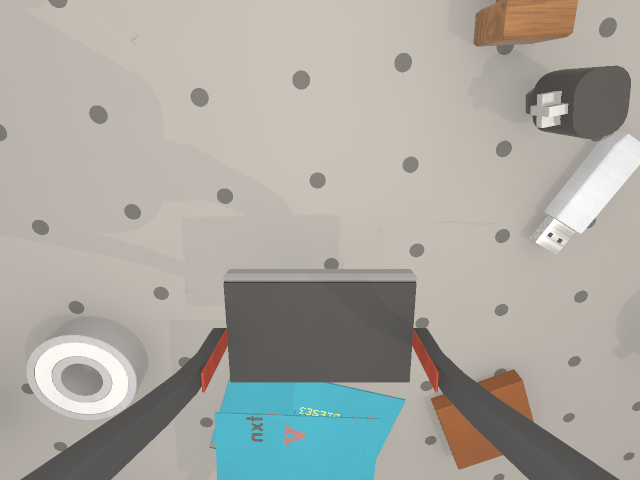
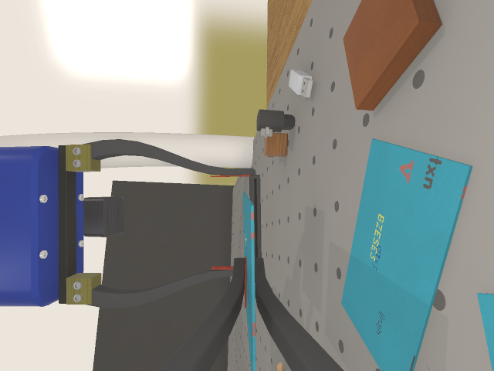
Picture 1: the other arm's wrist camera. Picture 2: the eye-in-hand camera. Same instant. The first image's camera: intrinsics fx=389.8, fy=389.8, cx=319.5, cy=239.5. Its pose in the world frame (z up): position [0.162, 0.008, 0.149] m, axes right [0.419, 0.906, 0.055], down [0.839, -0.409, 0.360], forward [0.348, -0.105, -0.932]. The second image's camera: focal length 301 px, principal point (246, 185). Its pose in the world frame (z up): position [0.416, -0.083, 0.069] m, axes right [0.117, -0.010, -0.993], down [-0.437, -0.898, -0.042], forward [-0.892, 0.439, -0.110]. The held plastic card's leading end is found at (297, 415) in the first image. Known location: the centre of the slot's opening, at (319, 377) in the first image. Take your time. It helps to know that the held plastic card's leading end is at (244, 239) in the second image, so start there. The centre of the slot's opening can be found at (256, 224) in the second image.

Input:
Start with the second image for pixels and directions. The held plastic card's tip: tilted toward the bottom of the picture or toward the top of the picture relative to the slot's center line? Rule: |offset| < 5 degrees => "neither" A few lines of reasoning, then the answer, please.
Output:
Tip at (244, 239)
50 mm back along its center line: (248, 265)
If it were straight, that would be at (244, 259)
The difference has a component of 5.6 px toward the bottom of the picture
At about 2.53 px/mm, that's 5.6 / 2.53 = 2.2 mm
Its tail end leans asin(2.2 / 50) = 3° that way, so its tip points toward the top of the picture
So: neither
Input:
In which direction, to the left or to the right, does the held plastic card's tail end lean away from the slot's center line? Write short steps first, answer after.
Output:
Tip at (244, 239)
50 mm back along its center line: (248, 265)
If it were straight, that would be at (244, 259)
The difference has a component of 3.5 px to the right
At about 2.52 px/mm, that's 3.5 / 2.52 = 1.4 mm
Its tail end leans asin(1.4 / 50) = 2° that way, so its tip points to the left
So: right
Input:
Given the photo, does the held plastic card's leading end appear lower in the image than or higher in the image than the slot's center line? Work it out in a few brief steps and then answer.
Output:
Tip at (244, 239), slot at (256, 224)
Gap along the axis ≈ 9.3 mm
Pushed straight in, it lands at (244, 236)
Its miss has a component of 12.4 px toward the bottom of the picture
Scale that way ≈ 1.69 px/mm
Offset = 12.4 / 1.69 = 7.3 mm
So: lower
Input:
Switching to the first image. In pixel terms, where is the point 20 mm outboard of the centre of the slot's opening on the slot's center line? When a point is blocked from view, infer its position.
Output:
(319, 427)
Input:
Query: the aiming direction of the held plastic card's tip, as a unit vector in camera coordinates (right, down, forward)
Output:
[0.04, -0.96, -0.29]
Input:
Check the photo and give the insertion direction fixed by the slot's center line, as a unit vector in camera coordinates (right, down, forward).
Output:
[0.00, -0.96, -0.26]
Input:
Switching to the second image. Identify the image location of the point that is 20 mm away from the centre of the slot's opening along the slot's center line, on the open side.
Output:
(257, 228)
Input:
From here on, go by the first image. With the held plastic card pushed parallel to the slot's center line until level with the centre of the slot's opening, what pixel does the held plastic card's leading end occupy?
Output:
(297, 391)
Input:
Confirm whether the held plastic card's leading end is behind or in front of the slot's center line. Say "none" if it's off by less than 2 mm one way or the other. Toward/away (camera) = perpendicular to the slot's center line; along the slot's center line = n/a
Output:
in front
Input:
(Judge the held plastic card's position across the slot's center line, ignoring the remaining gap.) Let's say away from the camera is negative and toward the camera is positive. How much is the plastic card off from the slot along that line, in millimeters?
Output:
+6.8 mm
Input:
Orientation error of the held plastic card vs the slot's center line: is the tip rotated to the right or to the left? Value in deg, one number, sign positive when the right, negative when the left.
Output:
2
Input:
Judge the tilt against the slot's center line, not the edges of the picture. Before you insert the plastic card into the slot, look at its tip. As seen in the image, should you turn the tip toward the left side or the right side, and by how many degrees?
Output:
The left side, 2 degrees
